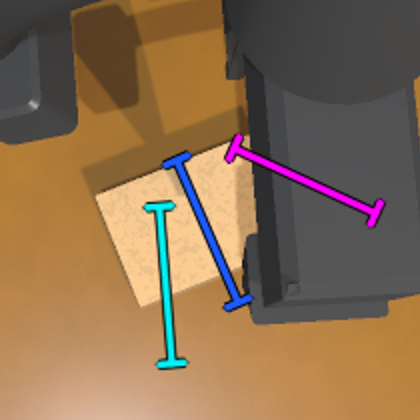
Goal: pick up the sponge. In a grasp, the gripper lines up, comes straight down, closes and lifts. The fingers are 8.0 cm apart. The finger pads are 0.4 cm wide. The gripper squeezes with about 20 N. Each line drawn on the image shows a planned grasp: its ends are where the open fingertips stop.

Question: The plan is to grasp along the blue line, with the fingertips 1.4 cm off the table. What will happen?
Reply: It's held firmly, and lifts cleanly.
